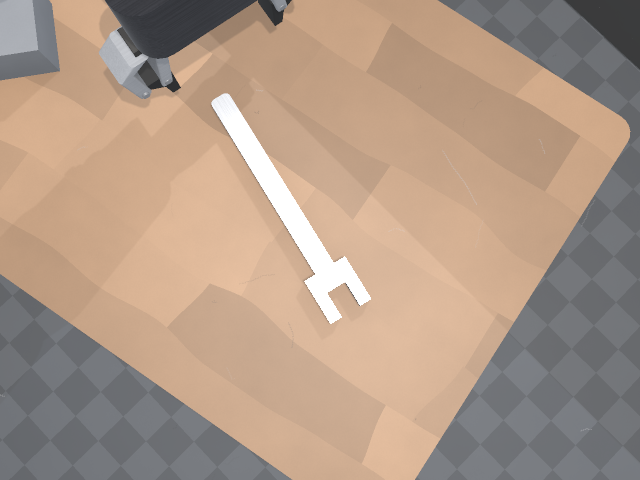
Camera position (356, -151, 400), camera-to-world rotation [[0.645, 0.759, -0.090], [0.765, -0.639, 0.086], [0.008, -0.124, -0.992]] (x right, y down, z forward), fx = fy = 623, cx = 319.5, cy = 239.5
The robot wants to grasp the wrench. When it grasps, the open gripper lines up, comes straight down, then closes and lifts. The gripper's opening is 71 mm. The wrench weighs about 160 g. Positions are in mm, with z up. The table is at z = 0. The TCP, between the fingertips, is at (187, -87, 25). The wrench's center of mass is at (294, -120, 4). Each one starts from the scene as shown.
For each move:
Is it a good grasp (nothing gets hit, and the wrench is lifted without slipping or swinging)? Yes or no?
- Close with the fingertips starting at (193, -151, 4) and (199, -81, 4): No
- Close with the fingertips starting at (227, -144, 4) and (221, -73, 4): Yes
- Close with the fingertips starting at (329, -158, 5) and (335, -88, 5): Yes
